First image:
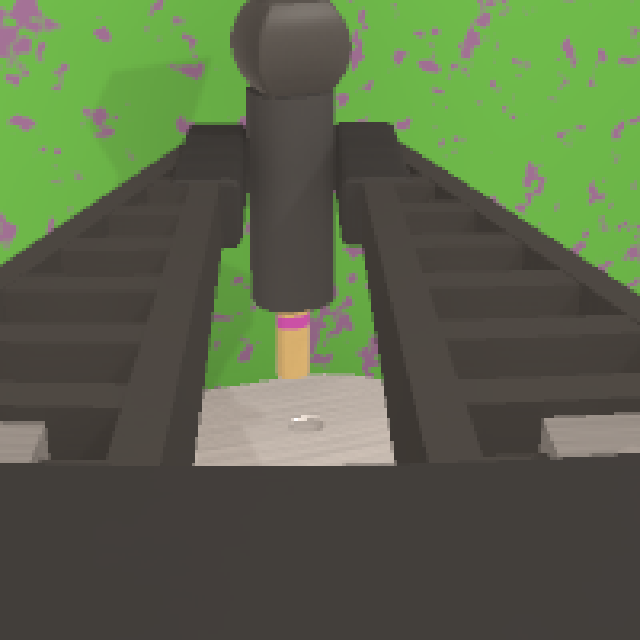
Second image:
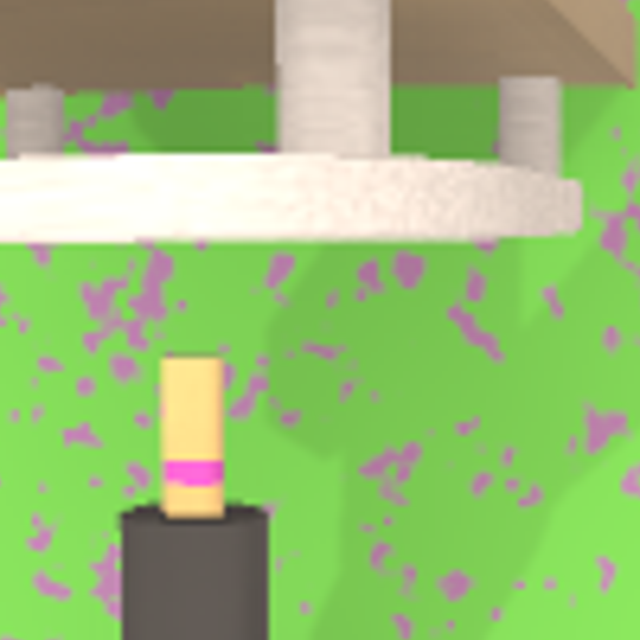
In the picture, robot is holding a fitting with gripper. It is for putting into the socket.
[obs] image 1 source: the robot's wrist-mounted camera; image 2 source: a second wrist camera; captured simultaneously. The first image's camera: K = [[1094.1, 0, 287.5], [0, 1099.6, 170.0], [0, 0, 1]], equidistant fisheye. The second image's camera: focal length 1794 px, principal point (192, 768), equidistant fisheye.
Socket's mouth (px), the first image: (307, 424)
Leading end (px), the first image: (293, 373)
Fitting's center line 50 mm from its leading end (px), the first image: (289, 25)
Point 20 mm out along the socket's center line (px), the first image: (306, 302)
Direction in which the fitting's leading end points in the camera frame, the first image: [0.01, 0.95, 0.30]
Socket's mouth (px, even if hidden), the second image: (165, 229)
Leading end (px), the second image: (191, 356)
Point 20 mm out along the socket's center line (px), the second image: (168, 481)
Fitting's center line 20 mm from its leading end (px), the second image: (194, 608)
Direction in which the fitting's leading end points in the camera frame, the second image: [-0.01, -0.95, -0.30]
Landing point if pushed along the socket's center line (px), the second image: (190, 229)
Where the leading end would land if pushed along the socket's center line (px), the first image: (294, 432)
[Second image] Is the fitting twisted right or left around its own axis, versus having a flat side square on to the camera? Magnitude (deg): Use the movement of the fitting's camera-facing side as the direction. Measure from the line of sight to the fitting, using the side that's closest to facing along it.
Can't tell exactly from this view: somewhere between 54 degrees left and 5 degrees left. I'd look again from closer, or from another side.
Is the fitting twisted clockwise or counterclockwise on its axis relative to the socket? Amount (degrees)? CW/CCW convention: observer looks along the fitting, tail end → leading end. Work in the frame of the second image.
Can't tell exactly from this view: somewhere between 10 degrees clockwise and 36 degrees counterclockwise. I'd look again from closer, or from another side.
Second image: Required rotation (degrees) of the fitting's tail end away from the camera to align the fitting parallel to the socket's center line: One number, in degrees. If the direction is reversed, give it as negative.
0
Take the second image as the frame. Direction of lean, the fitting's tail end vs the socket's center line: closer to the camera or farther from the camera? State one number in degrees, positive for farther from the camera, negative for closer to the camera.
0
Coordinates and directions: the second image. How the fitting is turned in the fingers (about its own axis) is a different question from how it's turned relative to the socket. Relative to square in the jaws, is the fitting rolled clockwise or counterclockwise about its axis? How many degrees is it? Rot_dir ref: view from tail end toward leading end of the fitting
Hard to tell from this view: somewhere between 4 degrees counterclockwise and 50 degrees counterclockwise. A closer look or another angle would help.
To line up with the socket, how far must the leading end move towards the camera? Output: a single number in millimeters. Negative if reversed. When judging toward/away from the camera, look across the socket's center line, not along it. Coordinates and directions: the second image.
-2
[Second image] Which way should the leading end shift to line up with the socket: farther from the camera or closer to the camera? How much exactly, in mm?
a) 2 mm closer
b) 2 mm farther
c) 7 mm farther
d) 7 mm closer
b
